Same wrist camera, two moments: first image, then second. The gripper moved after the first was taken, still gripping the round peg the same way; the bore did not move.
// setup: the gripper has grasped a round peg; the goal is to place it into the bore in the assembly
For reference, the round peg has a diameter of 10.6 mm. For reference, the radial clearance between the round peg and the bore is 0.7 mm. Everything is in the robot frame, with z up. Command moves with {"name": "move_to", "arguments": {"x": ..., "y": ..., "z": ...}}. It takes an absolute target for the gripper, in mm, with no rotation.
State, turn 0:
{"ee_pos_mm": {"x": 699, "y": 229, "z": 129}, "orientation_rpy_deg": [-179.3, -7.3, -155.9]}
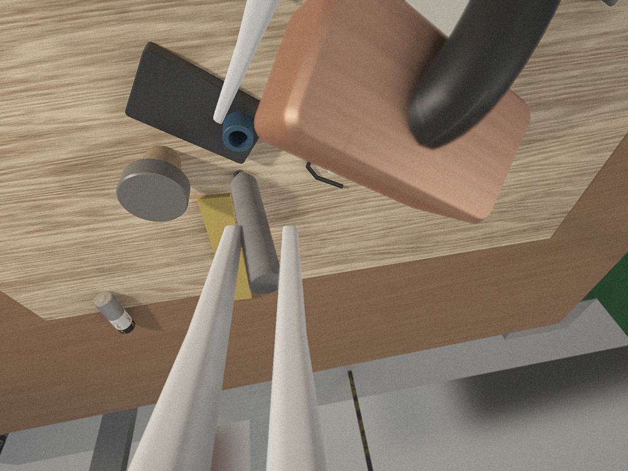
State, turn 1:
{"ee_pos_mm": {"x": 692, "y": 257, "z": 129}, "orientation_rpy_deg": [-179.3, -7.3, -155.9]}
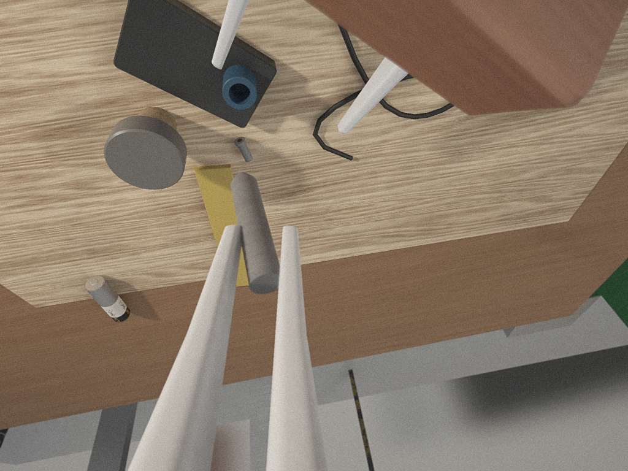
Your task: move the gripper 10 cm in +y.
{"name": "move_to", "arguments": {"x": 692, "y": 357, "z": 129}}
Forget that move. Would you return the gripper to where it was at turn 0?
{"name": "move_to", "arguments": {"x": 699, "y": 229, "z": 129}}
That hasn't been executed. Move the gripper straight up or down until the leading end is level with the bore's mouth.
{"name": "move_to", "arguments": {"x": 692, "y": 257, "z": 58}}
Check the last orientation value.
[-179.3, -7.3, -155.9]
